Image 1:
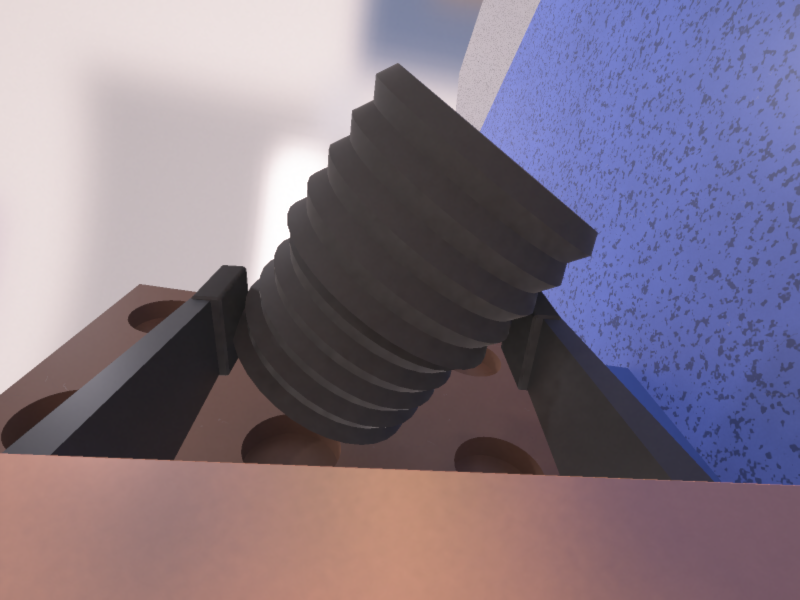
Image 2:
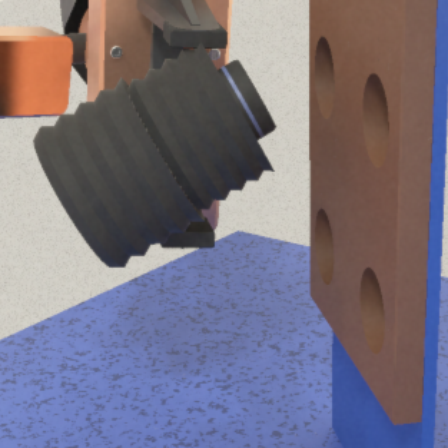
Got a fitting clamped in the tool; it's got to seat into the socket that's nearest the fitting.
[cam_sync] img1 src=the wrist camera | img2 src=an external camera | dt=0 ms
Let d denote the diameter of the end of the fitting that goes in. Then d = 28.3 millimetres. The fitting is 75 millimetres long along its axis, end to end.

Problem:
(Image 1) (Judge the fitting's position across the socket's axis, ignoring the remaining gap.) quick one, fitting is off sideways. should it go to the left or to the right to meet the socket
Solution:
to the left
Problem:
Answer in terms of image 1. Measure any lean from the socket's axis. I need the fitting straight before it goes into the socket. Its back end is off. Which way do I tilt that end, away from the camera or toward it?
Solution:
Away from the camera.
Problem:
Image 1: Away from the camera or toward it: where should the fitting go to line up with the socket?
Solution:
Toward it
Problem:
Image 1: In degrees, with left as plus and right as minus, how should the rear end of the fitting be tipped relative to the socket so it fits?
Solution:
+27°
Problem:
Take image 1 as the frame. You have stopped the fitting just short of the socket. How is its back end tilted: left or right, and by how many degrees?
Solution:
Right, 27°
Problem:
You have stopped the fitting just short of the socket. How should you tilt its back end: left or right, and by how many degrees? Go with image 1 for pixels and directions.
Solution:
Left, 27°
